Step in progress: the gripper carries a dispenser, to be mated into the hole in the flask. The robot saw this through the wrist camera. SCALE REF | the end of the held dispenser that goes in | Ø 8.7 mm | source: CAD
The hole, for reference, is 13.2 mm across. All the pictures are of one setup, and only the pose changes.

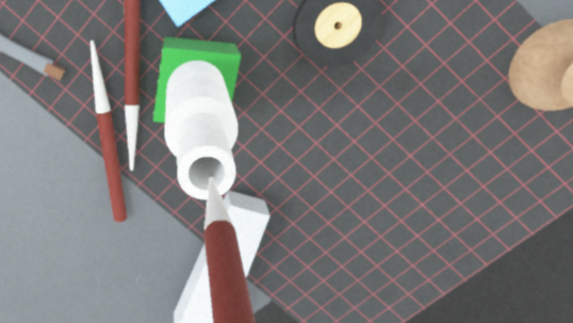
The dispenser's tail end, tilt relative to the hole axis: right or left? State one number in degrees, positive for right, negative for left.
0
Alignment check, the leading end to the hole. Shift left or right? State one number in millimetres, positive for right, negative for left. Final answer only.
-1.4
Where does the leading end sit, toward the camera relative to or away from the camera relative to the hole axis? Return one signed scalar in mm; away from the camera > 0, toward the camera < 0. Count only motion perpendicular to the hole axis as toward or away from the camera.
+0.5

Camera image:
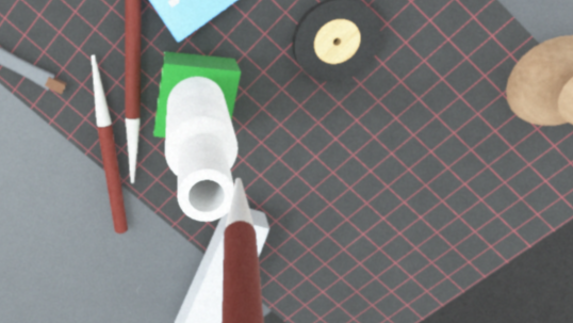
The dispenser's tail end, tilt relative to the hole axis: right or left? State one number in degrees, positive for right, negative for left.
-4
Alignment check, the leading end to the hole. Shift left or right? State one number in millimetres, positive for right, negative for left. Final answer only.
-11.8
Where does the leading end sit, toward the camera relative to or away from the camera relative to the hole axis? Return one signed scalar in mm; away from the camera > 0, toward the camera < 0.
-5.8

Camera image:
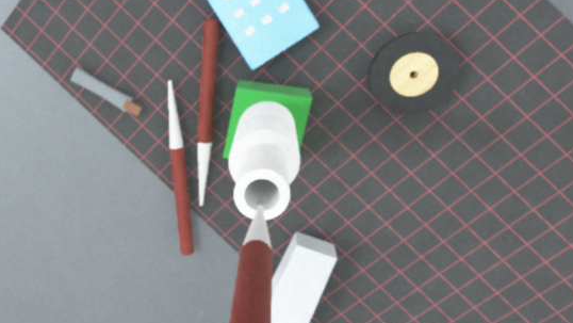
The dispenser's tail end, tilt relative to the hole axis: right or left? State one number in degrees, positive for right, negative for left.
0
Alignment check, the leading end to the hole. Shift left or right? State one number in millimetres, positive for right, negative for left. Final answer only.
+0.2
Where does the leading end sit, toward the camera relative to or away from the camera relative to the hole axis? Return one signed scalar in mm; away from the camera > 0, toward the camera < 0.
-1.7

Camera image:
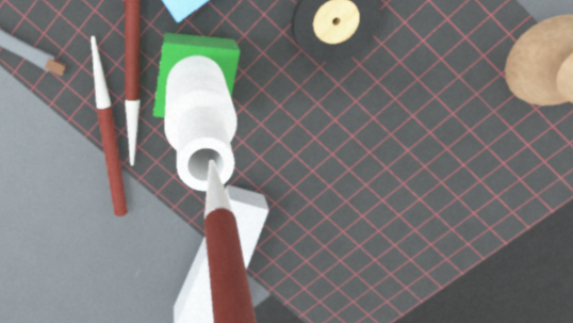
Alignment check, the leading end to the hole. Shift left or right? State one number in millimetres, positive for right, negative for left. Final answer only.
-2.3
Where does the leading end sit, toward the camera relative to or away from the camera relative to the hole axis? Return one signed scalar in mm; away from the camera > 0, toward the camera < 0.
-4.4
